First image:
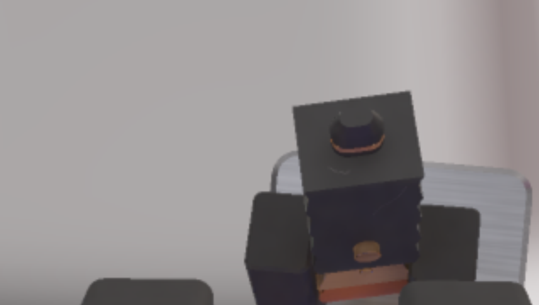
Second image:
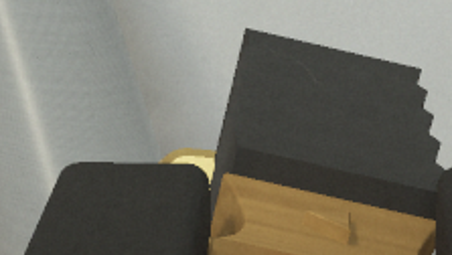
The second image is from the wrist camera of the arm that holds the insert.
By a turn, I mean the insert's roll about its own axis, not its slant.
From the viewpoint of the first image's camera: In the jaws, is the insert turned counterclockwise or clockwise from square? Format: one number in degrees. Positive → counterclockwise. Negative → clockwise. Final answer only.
13.4
